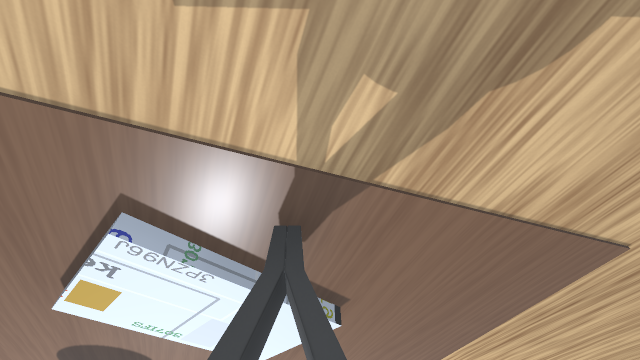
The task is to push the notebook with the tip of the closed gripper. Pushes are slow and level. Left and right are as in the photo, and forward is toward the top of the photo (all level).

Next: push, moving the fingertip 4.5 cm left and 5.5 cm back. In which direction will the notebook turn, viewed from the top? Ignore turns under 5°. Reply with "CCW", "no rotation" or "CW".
no rotation

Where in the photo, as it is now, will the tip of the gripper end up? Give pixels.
(219, 298)

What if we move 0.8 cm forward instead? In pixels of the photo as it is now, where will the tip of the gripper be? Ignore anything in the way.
(287, 229)

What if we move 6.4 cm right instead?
(423, 237)

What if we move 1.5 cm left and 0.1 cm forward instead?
(255, 239)
